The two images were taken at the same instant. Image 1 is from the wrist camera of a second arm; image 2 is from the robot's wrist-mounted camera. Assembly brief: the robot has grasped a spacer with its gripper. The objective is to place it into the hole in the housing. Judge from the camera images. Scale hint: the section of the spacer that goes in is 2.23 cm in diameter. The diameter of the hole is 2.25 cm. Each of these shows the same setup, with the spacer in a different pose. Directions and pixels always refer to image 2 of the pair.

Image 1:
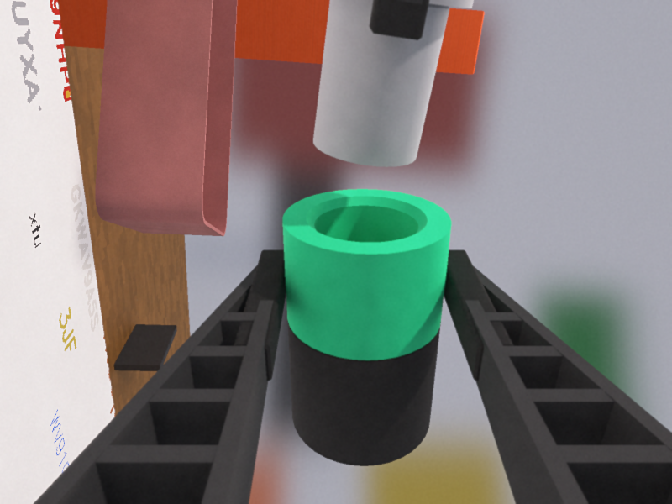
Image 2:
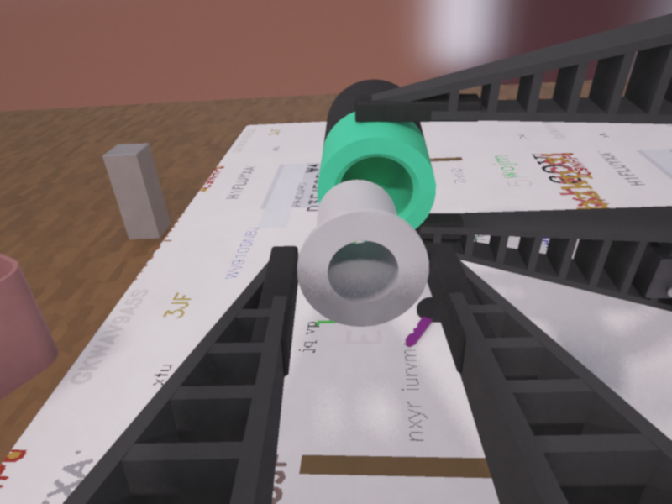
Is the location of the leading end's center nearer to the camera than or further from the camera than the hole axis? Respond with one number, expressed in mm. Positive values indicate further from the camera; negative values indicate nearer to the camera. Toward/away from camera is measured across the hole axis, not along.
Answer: +0.1
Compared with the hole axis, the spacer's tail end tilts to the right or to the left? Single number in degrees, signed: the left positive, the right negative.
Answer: -3
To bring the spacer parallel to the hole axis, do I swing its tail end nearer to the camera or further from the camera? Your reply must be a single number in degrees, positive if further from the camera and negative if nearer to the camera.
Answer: +8
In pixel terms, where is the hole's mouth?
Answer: x=376, y=193
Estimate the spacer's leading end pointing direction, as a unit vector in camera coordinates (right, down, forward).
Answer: [-0.01, -0.46, 0.89]

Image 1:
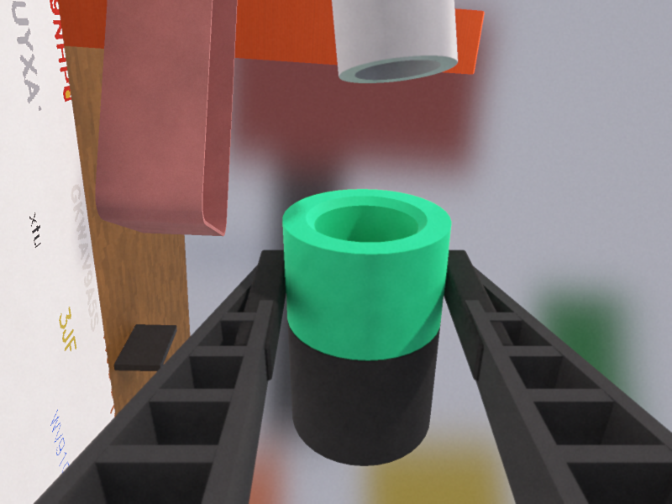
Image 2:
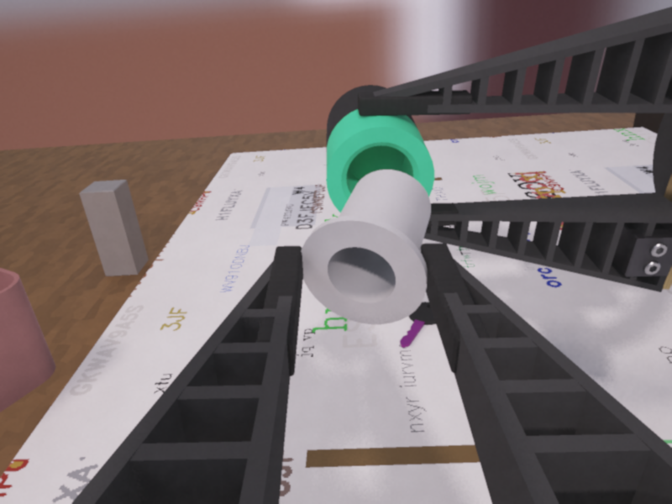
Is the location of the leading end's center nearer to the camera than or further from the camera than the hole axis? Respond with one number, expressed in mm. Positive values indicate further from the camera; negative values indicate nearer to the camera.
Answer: -4.9
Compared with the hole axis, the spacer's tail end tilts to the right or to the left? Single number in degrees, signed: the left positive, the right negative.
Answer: +19
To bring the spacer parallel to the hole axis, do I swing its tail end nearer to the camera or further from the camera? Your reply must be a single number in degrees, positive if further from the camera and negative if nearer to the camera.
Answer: -1
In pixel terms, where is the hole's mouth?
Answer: x=380, y=179
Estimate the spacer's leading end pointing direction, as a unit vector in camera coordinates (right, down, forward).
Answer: [0.30, -0.58, 0.76]

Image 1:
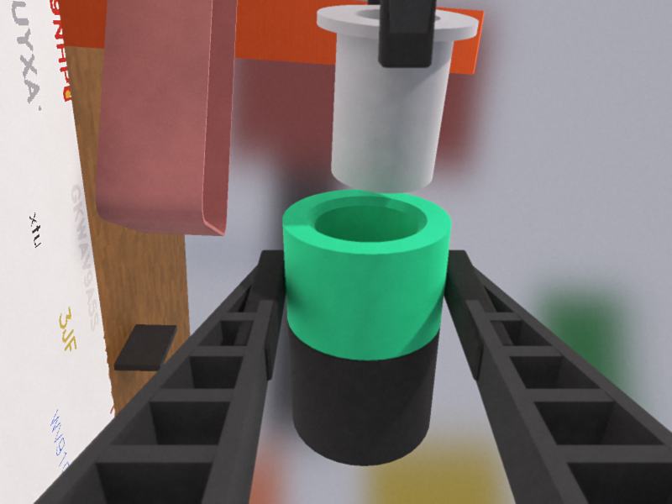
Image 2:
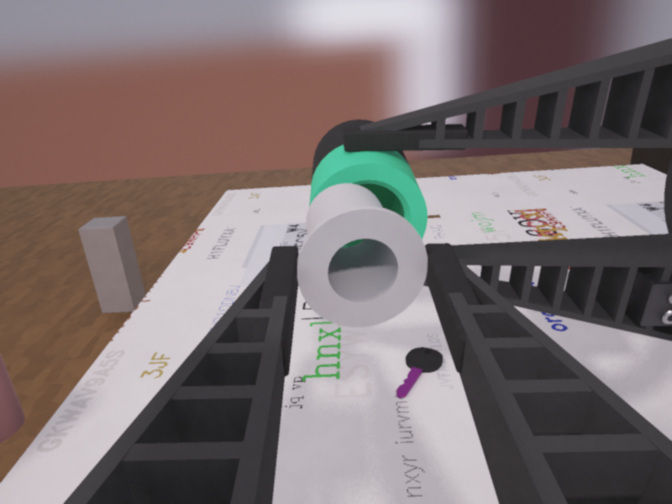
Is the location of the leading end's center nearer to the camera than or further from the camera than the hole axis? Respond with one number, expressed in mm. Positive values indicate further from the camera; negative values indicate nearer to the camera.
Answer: -4.3
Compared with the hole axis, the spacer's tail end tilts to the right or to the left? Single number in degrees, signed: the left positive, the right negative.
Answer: -6
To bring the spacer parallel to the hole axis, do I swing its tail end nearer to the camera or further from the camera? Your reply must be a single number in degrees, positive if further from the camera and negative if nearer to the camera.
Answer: +2
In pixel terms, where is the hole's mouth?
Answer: x=367, y=221
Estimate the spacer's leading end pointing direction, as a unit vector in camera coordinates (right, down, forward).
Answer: [-0.11, -0.41, 0.90]

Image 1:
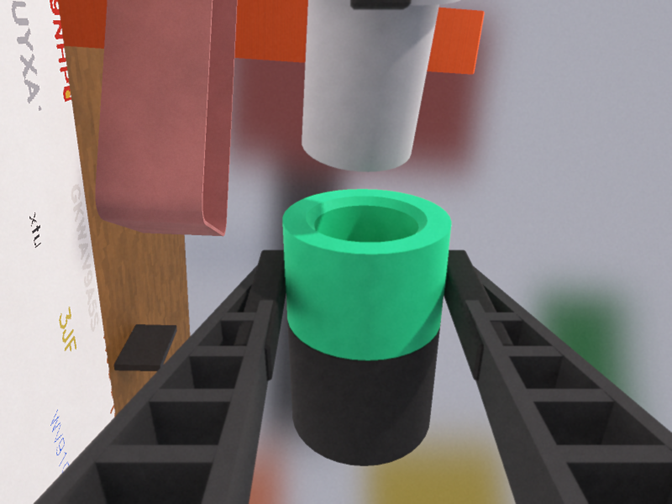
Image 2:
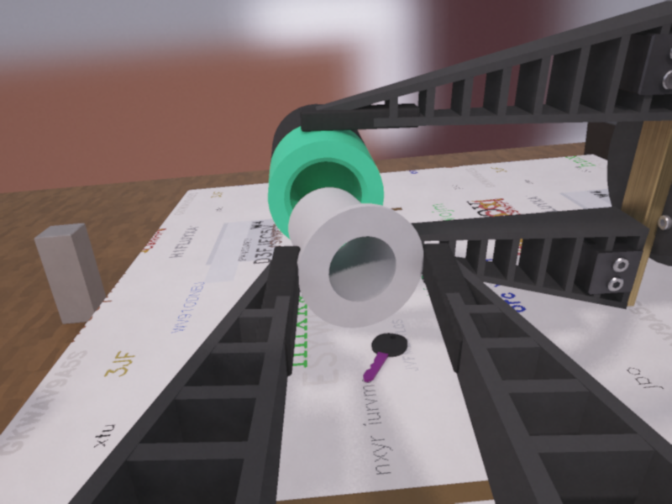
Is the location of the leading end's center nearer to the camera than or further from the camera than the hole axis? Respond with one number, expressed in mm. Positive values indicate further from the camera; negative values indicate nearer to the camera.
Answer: +2.2
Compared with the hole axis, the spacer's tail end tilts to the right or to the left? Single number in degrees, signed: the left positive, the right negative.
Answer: -12
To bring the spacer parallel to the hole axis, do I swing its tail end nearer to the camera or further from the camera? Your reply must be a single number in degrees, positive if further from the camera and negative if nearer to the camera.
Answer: +3
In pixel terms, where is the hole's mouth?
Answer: x=326, y=198
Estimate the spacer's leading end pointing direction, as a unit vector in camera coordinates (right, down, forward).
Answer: [-0.27, -0.36, 0.89]

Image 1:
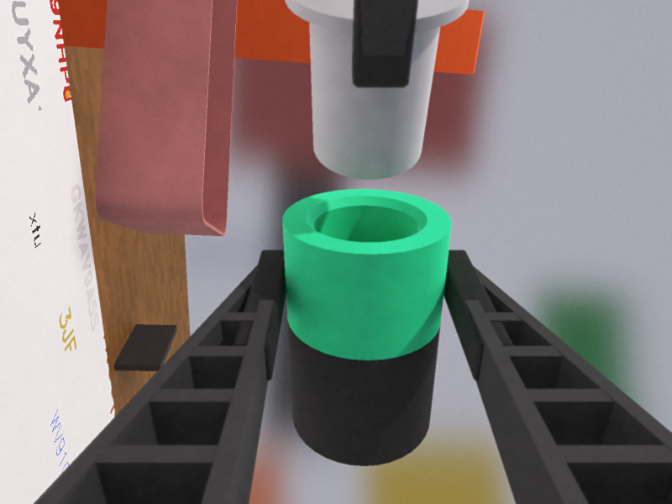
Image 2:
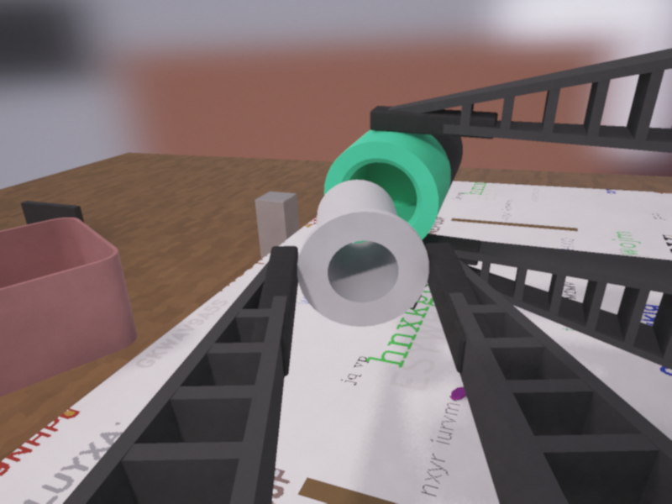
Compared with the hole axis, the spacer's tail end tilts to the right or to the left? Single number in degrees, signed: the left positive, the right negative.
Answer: -20
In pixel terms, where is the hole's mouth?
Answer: x=379, y=199
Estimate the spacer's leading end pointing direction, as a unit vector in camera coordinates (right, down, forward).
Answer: [-0.01, -0.46, 0.89]

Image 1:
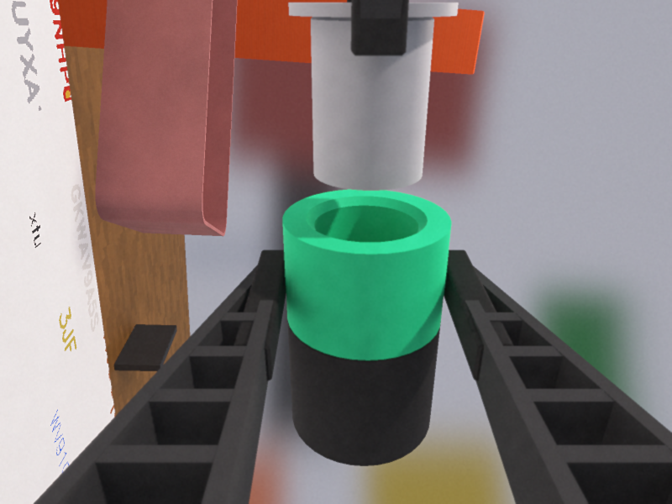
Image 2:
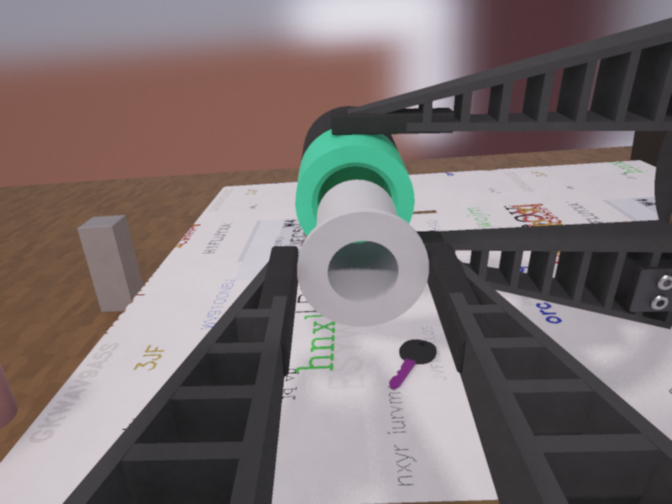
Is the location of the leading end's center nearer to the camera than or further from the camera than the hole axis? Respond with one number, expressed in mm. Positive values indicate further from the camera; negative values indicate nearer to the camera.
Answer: 0.0
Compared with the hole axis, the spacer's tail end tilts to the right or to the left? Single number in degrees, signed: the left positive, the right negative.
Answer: 0
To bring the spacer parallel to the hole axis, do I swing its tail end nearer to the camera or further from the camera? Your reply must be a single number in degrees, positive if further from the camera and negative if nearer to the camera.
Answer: 0
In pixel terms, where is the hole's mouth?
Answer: x=354, y=204
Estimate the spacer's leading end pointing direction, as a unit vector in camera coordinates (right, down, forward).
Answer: [-0.01, -0.46, 0.89]
